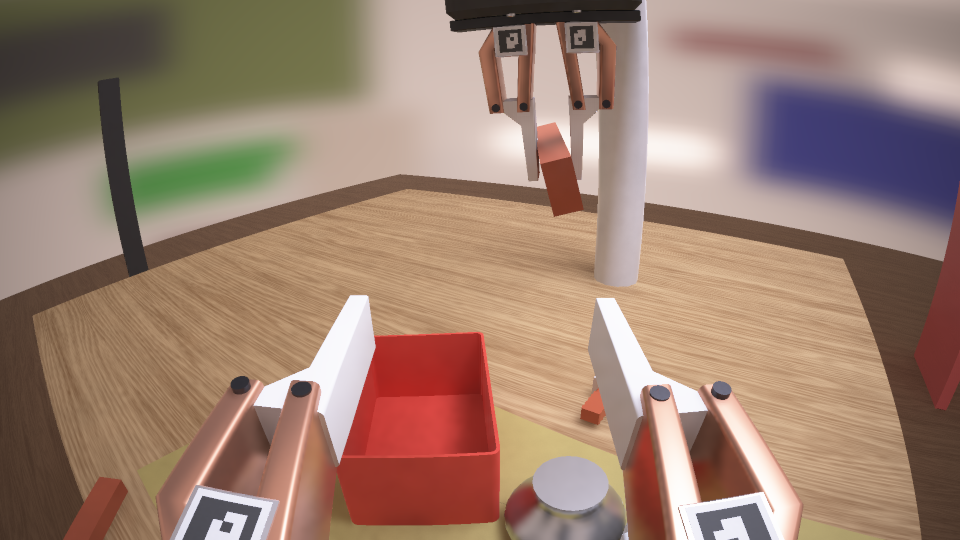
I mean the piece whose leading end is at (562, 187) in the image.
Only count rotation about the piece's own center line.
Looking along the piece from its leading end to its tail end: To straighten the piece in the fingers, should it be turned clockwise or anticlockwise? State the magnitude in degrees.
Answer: Clockwise, 11 degrees
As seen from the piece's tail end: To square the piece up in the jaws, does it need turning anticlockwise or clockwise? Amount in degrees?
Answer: Anticlockwise, 11 degrees
